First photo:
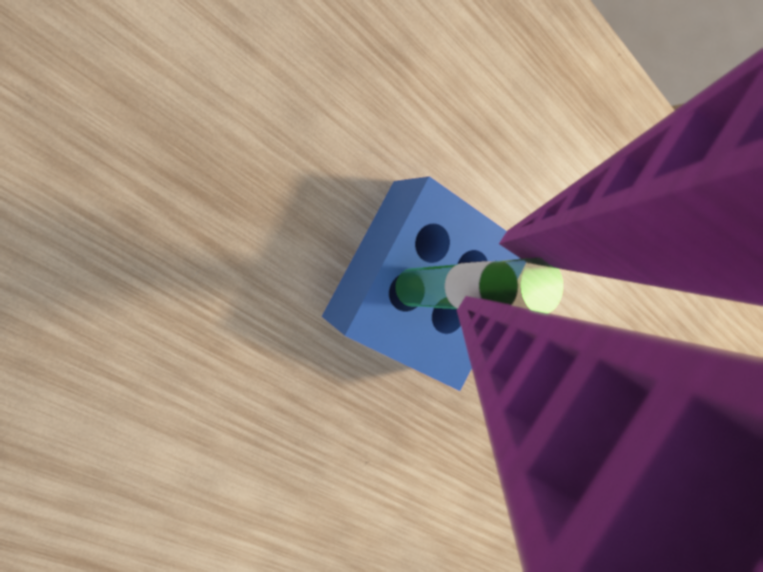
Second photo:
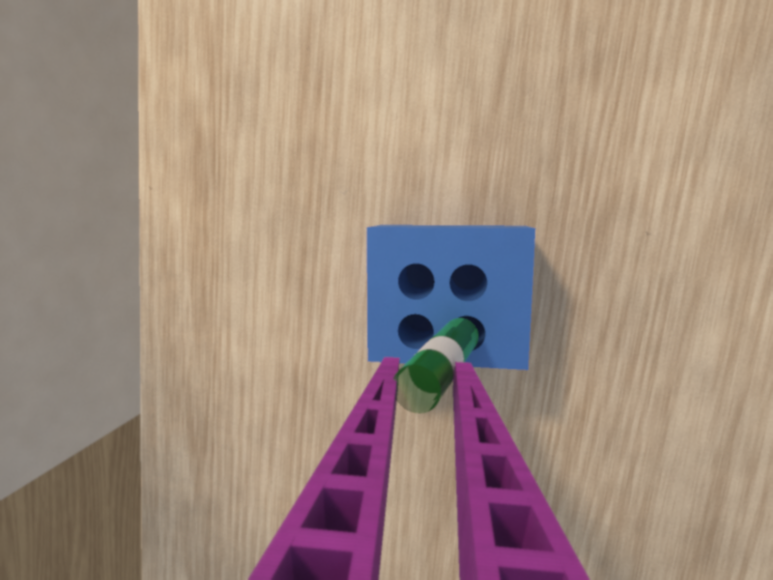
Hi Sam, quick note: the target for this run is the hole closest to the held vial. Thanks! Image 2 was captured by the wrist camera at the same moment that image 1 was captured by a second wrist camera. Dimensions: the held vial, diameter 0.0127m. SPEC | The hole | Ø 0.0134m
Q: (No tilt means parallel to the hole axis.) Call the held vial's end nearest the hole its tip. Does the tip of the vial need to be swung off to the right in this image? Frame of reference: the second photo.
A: No.
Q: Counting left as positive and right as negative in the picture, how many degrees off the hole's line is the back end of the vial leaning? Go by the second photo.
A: 11°
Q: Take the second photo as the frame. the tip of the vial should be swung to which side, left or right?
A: left
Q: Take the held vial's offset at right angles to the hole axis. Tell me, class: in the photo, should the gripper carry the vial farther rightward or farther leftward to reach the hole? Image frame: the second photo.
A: It should carry it farther rightward.
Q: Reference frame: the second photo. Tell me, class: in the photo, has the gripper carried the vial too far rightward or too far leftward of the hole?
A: It has carried it too far leftward.
